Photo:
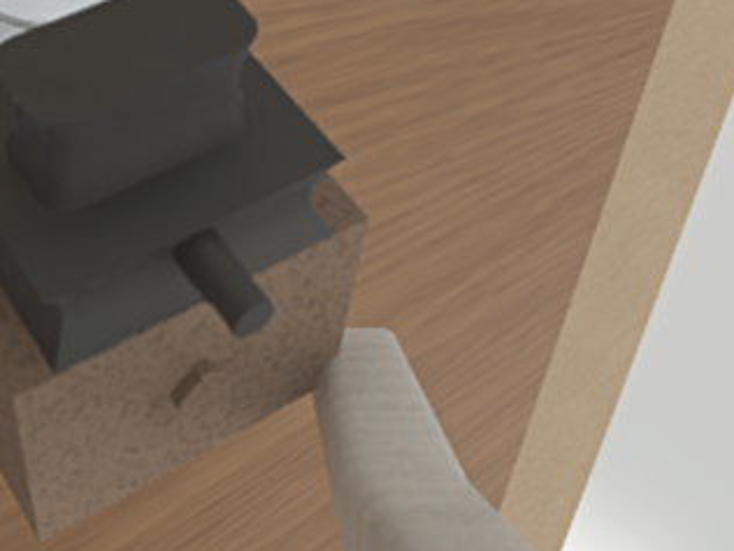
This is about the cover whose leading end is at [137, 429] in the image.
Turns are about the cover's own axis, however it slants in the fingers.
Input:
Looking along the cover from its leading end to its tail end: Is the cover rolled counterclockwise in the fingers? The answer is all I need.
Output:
No

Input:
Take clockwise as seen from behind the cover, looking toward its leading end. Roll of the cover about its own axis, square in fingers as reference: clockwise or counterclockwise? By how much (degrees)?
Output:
Counterclockwise, 31 degrees
